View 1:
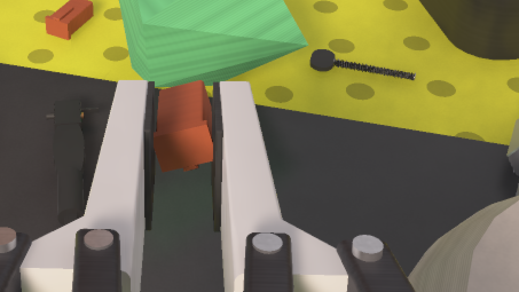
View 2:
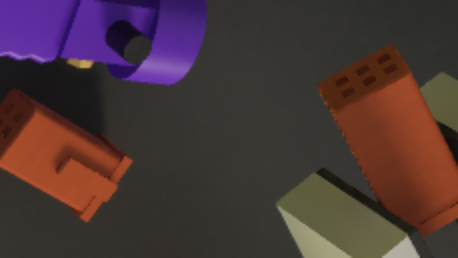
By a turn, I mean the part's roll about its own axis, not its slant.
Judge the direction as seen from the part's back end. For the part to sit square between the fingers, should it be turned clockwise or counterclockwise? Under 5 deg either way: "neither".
clockwise
